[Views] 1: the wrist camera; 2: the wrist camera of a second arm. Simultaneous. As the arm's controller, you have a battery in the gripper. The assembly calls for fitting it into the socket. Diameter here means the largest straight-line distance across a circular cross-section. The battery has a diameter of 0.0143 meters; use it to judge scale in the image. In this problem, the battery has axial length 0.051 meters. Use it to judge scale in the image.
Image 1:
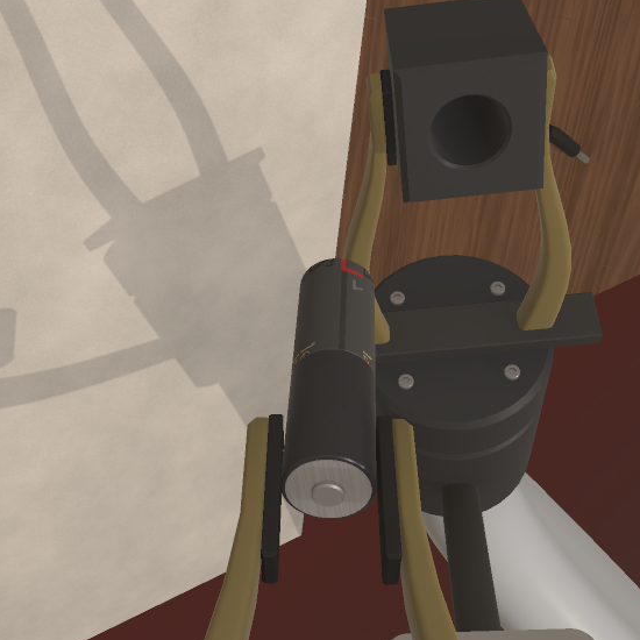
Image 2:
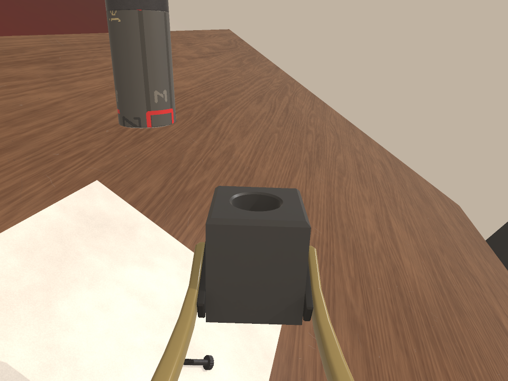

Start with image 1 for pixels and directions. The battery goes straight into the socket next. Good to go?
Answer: No. Swing the battery's rear end 2° right, pivoting on its tip. Move the battery 30 mm right and 14 mm closer to the camera. Then guide it straight in.

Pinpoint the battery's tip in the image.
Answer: (337, 287)

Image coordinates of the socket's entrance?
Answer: (469, 132)

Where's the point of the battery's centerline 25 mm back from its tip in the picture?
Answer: (333, 375)

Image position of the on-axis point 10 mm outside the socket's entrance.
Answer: (476, 156)

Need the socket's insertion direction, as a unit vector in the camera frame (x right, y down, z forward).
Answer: [0.01, -0.62, 0.79]

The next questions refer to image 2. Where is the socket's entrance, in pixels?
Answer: (256, 201)

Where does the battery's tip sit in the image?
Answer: (148, 123)

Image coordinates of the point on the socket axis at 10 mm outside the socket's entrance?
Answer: (257, 170)

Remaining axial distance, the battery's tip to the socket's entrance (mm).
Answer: 26 mm

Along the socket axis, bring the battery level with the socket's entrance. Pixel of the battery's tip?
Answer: (152, 217)

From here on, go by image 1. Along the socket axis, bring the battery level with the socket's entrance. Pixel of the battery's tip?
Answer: (335, 213)
